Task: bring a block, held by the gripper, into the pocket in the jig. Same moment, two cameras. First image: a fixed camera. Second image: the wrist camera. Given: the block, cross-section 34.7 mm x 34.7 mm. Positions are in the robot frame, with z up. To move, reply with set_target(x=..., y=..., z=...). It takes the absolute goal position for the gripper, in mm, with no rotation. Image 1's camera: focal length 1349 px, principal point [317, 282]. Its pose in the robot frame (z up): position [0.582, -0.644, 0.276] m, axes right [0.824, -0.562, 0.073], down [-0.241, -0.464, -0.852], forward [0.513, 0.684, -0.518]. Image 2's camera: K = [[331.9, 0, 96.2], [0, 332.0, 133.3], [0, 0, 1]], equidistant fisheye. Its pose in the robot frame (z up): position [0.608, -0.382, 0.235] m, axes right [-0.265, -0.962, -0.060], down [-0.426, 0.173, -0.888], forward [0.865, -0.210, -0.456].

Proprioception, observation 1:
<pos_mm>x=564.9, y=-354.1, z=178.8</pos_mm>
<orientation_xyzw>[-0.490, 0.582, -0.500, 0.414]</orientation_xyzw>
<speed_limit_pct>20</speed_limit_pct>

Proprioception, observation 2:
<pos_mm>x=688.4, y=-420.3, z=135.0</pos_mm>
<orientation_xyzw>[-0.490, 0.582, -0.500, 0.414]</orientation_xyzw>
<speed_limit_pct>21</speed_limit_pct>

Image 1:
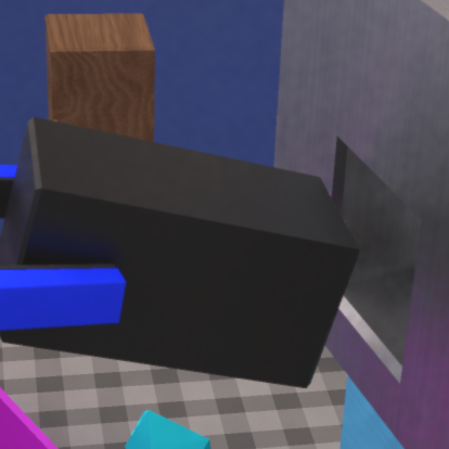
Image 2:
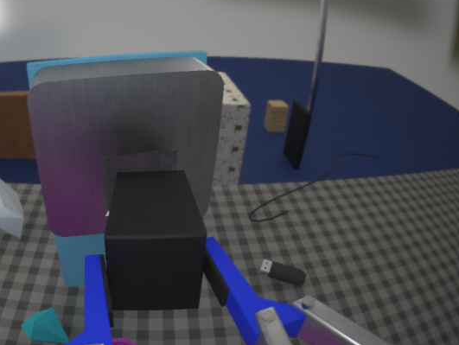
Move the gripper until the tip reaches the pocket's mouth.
set_target(x=702.5, y=-419.7, z=136.9)
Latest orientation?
[-0.490, 0.582, -0.500, 0.414]
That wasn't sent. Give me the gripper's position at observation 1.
x=564.9, y=-354.1, z=178.8
